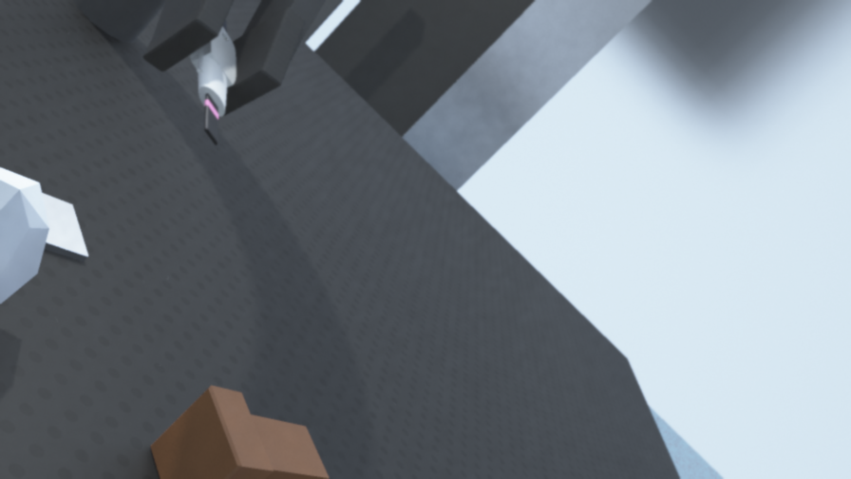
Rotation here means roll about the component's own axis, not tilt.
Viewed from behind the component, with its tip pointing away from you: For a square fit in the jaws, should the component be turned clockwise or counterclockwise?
clockwise
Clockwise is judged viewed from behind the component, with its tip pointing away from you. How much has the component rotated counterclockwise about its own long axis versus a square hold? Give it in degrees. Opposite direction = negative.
+20
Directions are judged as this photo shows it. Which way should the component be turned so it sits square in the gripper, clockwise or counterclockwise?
counterclockwise
